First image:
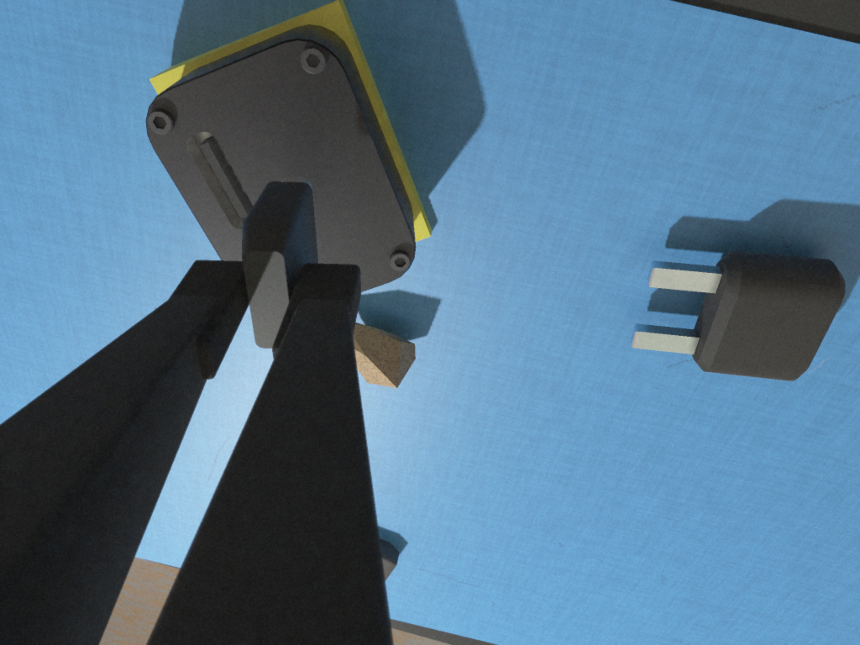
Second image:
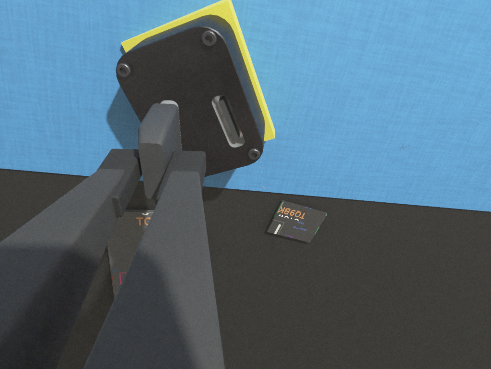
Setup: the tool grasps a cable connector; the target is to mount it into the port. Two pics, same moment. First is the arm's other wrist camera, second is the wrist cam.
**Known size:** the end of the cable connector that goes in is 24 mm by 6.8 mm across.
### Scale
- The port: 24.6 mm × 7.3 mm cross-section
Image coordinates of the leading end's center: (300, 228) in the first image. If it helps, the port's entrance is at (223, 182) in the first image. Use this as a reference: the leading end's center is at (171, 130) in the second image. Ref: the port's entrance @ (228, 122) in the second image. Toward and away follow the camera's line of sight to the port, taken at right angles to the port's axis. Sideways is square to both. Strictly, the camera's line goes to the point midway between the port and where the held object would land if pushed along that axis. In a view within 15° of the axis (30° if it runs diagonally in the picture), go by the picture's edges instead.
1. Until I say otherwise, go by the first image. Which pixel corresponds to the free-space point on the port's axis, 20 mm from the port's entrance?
(202, 215)
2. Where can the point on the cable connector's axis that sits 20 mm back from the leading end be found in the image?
(281, 273)
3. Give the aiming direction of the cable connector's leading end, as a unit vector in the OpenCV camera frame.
[0.01, -0.55, 0.83]
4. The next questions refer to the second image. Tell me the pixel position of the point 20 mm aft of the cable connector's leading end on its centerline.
(160, 156)
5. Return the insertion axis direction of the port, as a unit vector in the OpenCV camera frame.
[0.08, -0.57, 0.82]
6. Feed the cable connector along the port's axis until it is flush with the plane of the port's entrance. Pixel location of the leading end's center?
(182, 111)
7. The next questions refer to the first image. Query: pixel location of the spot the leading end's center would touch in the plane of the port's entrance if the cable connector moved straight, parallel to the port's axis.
(309, 198)
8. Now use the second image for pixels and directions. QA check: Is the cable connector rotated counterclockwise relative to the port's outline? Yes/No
No
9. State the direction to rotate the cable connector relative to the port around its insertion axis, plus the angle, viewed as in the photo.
counterclockwise, 21°
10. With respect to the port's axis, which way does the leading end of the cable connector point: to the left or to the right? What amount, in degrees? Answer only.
3° left
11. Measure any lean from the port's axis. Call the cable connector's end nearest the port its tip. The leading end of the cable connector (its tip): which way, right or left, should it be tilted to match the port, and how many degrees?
Right, 3°
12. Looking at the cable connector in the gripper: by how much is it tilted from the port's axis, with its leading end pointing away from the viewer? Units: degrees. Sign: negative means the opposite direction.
3
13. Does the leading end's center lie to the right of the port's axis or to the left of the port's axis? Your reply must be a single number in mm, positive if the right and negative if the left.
-19.8
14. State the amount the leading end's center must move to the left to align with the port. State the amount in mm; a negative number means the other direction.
-19.8
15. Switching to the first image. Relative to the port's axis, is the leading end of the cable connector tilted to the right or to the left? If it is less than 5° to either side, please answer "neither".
neither
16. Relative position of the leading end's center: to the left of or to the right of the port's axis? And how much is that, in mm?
19.2 mm right
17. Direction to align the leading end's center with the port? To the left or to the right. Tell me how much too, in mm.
19.2 mm left
